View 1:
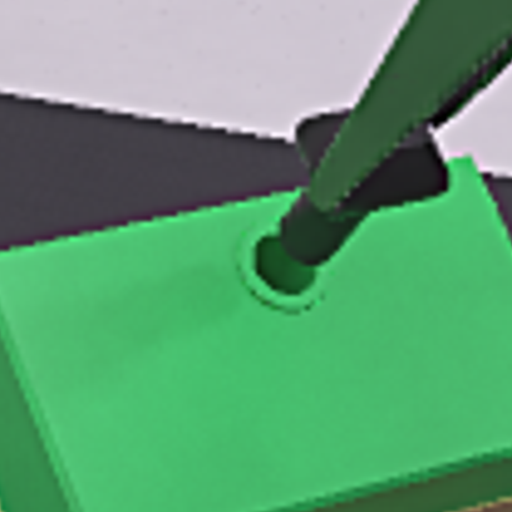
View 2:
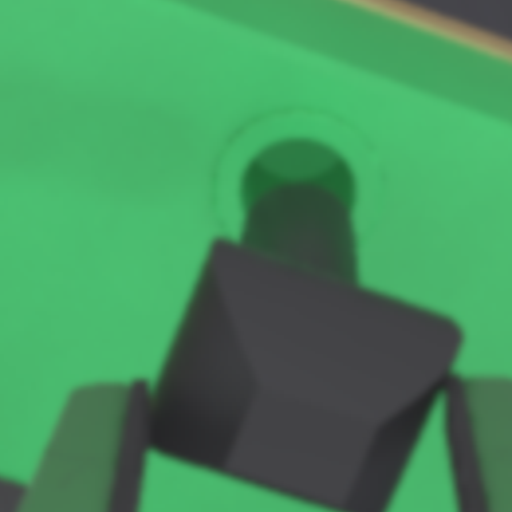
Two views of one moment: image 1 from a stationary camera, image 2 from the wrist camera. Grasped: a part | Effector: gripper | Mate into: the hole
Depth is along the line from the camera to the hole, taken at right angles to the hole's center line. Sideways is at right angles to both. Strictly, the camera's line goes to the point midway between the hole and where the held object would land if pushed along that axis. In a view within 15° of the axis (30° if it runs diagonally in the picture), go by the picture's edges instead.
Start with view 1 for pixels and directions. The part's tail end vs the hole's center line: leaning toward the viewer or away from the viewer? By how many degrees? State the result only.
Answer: 0.0°
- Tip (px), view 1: (306, 238)
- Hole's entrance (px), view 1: (284, 263)
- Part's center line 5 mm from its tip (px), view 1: (315, 227)
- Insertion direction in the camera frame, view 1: [-0.39, 0.47, 0.79]
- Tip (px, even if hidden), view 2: (298, 232)
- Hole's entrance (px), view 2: (298, 192)
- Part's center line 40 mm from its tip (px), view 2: (300, 413)
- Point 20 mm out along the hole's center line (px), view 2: (299, 263)
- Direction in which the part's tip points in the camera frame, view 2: [-0.04, -0.26, 0.97]
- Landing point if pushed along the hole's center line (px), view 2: (297, 193)
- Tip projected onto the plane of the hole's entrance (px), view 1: (285, 264)
